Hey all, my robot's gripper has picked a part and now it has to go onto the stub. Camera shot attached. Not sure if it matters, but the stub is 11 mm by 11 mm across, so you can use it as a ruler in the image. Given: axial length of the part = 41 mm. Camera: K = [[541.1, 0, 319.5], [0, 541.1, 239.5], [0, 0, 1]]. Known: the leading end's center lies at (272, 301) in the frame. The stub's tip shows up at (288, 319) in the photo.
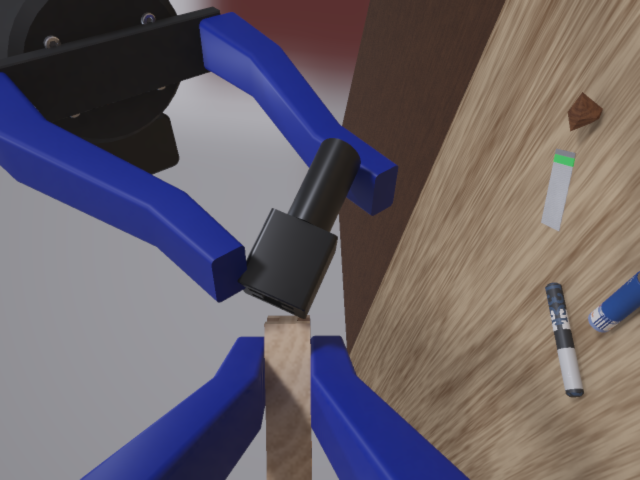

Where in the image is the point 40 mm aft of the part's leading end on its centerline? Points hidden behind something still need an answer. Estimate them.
(338, 159)

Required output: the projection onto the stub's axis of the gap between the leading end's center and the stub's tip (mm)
5.7 mm

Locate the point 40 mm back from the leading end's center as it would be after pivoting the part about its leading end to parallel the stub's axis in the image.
(269, 131)

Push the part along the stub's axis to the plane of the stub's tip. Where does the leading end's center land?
(272, 325)

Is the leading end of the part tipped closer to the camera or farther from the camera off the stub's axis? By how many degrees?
closer, 16 degrees

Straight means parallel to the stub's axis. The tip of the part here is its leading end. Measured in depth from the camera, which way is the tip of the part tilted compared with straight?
Toward the camera

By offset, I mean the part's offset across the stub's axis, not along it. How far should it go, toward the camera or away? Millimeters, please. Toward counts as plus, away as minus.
-6.6 mm

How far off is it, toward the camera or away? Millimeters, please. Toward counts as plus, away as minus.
+6.6 mm

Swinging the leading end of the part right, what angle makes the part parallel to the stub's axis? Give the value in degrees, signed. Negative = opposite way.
26

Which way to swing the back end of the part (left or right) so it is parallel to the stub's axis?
left

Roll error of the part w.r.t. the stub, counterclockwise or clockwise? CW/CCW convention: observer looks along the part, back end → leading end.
clockwise

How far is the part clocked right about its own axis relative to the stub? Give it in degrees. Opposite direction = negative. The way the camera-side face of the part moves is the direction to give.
-4

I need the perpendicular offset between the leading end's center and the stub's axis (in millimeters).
7.6 mm
